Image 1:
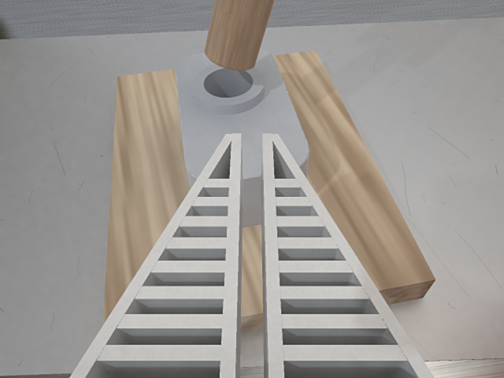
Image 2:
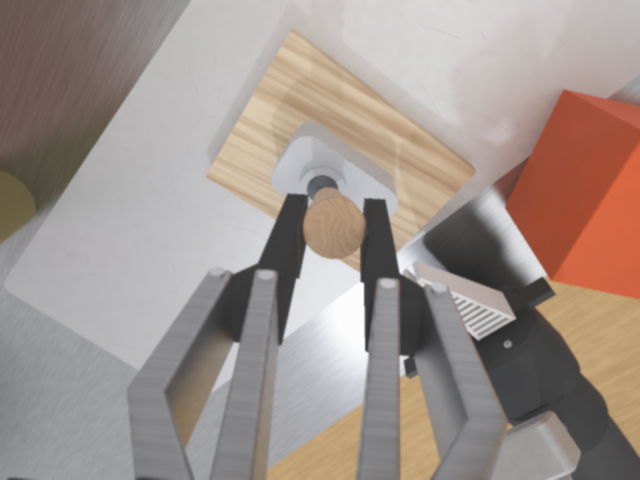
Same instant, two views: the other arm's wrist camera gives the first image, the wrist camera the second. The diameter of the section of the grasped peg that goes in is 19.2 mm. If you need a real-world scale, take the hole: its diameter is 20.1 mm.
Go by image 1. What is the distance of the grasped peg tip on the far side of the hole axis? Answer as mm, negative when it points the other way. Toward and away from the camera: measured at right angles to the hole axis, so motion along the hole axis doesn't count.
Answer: -5
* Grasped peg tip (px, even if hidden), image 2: [328, 203]
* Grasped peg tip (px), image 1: [229, 60]
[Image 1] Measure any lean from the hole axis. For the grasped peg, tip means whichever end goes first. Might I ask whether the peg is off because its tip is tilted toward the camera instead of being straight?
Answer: Yes
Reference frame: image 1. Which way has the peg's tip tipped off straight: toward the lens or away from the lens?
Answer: Toward the lens, by 10°.
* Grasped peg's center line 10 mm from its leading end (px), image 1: [236, 33]
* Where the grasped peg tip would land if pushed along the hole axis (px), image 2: [329, 193]
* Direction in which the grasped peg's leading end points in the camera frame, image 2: [0.00, -0.19, 0.98]
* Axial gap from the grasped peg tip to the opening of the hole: 13 mm
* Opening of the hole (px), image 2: [322, 189]
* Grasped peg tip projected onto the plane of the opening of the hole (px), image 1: [231, 89]
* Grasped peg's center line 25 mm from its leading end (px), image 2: [329, 208]
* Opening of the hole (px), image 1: [228, 82]
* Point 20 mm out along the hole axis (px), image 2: [319, 204]
